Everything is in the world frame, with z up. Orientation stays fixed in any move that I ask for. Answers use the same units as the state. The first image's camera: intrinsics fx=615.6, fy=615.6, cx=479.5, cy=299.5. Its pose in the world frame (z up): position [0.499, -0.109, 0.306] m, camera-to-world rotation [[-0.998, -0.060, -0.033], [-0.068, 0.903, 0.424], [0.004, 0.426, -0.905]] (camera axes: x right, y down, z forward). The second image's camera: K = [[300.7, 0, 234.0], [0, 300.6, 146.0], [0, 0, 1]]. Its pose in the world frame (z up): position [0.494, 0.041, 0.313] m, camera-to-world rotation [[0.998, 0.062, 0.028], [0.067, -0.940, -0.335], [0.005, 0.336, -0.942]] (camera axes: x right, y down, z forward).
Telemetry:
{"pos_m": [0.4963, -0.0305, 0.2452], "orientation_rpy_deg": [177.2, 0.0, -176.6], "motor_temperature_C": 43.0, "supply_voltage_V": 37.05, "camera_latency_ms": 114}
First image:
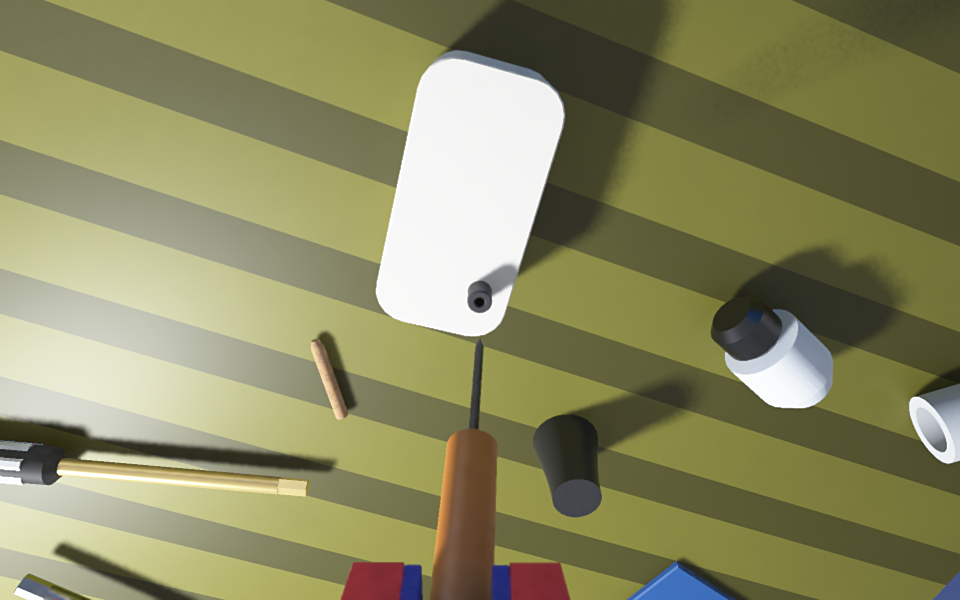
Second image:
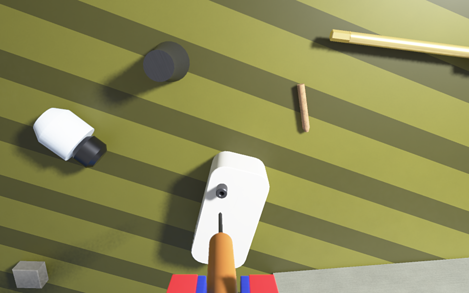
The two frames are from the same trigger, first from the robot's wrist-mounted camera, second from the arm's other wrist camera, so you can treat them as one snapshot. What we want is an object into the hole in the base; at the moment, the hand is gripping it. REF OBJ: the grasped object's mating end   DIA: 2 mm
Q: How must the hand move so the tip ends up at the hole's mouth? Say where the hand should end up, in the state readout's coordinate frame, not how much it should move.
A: [0.4963, -0.0306, 0.2260]
